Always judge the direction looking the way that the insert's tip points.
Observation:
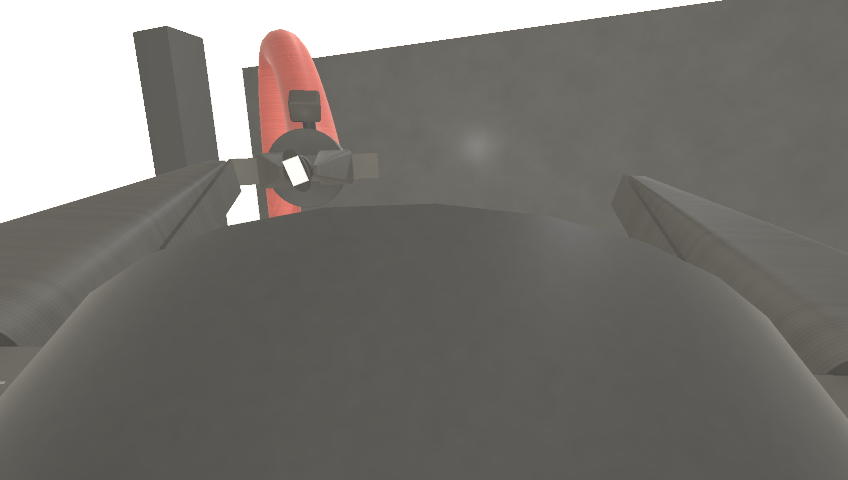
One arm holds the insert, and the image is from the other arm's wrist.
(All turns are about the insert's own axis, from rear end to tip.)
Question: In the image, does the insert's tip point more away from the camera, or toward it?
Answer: toward

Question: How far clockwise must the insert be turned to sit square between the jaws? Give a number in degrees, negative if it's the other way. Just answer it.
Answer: -18
